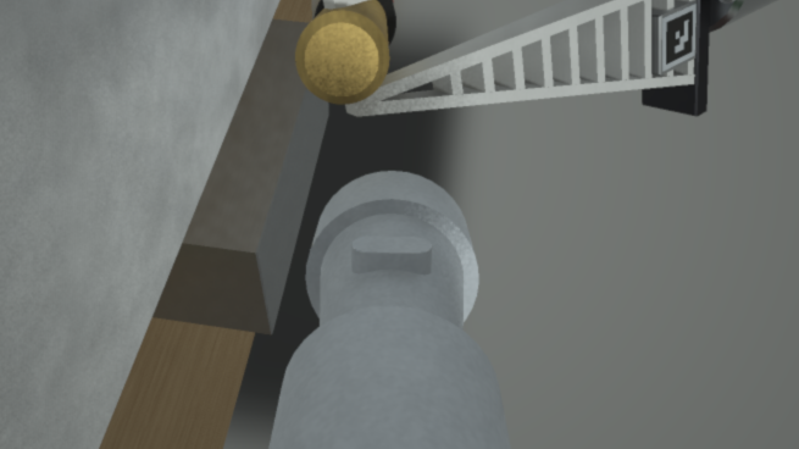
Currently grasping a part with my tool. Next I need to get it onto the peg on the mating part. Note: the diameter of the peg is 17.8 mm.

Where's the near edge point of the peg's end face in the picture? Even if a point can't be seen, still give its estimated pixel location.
(343, 22)

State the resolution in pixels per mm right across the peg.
5.4

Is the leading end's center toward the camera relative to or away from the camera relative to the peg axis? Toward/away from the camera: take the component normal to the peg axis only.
Away

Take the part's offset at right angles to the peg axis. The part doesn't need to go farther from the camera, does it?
No, it doesn't.

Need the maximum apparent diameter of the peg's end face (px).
75

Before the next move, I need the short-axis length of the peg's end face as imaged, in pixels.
73

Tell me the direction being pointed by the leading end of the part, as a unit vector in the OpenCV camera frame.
[0.05, -0.27, 0.96]

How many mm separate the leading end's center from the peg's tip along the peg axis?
Unclear when looking along the axis: probably 6 to 18 mm. A side view would help.

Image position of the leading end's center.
(392, 242)

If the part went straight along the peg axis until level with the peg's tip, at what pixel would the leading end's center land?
(391, 222)

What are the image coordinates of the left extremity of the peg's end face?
(304, 57)

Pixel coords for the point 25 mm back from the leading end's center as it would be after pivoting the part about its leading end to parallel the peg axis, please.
(394, 317)

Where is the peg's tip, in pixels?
(341, 60)

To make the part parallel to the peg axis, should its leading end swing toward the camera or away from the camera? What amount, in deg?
1° toward

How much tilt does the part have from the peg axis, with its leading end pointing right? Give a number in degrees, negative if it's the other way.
1

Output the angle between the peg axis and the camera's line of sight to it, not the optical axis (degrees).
10

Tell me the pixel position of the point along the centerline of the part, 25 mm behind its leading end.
(391, 314)
